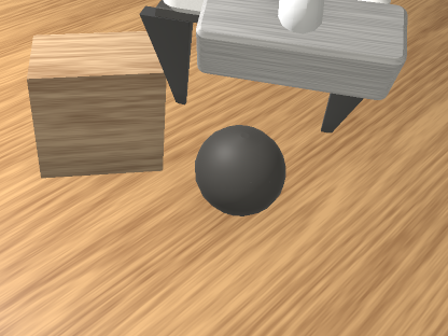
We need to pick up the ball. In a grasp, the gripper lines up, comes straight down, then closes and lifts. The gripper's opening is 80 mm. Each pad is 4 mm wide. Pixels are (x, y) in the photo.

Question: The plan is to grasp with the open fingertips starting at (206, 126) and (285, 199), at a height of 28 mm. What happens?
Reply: It's held firmly, and lifts cleanly.
